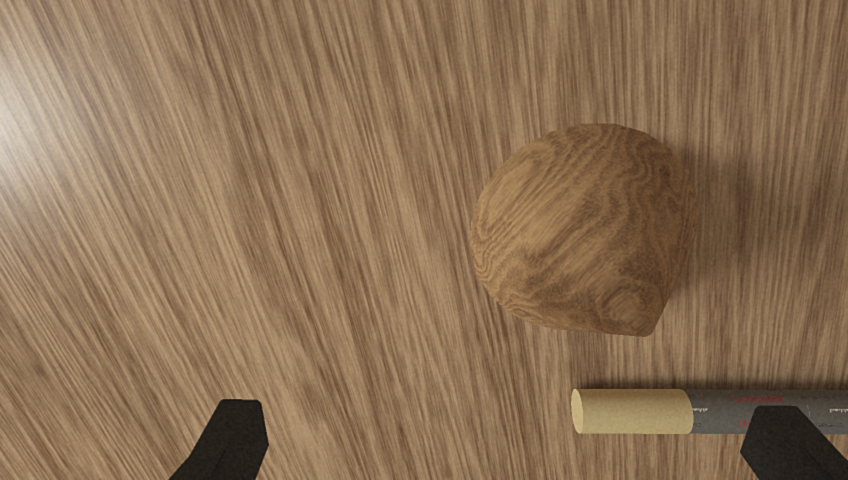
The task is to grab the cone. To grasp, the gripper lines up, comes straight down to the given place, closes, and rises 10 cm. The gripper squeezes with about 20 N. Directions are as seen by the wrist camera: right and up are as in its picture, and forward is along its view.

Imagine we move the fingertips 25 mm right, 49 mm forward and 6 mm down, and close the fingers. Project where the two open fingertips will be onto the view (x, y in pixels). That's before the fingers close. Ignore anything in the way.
(392, 385) and (724, 389)

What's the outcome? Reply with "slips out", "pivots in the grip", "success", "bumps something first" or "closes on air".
closes on air
